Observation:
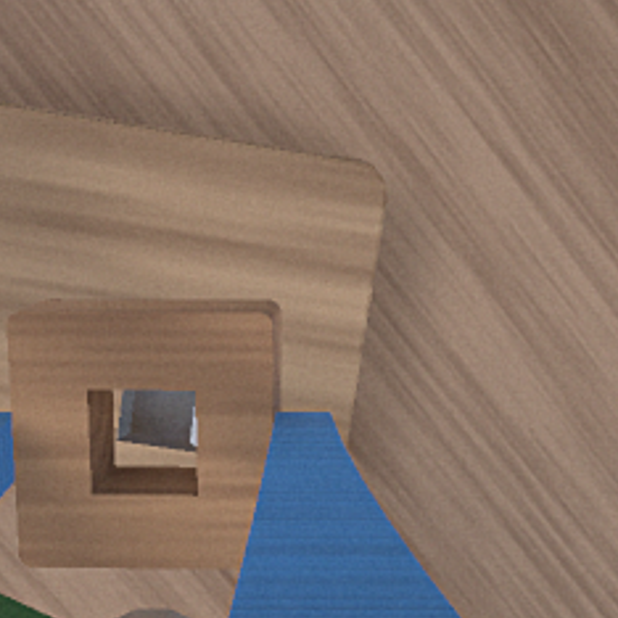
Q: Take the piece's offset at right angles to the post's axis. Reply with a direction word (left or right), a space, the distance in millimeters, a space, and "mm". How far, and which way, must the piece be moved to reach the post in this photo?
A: left 0.9 mm

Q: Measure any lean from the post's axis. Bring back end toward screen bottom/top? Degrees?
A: Toward screen bottom, 2.2°

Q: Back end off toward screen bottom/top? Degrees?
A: Toward screen top, 2.2°

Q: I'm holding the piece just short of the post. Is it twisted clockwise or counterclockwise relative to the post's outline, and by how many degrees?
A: Counterclockwise, 8.8 degrees.

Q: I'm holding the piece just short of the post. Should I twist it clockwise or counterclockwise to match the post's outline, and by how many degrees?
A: Clockwise, 8.8 degrees.

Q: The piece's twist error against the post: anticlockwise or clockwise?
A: The twist error is anticlockwise.
